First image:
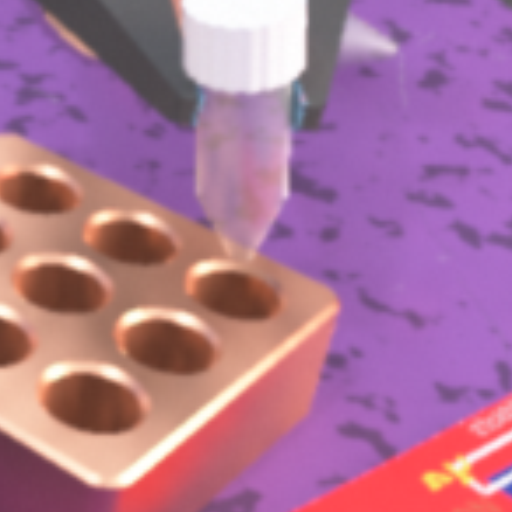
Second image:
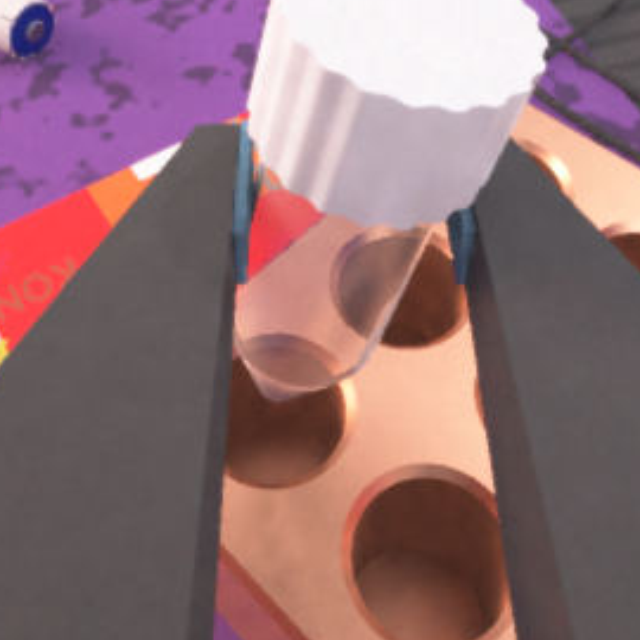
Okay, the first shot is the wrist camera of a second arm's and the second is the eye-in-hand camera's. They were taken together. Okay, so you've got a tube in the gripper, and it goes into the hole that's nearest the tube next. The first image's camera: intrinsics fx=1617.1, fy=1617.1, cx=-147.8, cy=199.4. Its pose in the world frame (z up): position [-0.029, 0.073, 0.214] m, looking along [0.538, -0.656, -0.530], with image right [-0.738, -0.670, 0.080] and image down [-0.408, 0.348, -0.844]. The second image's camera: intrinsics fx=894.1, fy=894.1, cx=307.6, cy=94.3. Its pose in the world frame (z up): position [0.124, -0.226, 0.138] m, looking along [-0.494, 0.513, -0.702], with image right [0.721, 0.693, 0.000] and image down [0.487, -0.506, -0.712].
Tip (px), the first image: (241, 254)
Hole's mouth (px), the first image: (236, 290)
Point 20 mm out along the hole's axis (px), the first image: (257, 208)
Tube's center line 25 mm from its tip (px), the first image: (242, 151)
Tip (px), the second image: (276, 384)
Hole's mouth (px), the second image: (274, 406)
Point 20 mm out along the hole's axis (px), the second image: (270, 323)
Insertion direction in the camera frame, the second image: [0.00, 0.71, 0.70]
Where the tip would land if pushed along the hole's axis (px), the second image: (278, 415)
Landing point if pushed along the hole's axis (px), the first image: (233, 286)

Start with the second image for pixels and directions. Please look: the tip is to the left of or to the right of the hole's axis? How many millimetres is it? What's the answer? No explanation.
0.4 mm right

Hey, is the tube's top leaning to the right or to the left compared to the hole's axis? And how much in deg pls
11.9 deg right

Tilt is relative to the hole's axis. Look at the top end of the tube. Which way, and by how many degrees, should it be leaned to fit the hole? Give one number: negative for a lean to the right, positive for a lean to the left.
+11.9°

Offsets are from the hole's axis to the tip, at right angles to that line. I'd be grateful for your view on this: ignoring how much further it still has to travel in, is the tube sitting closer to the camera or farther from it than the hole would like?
closer
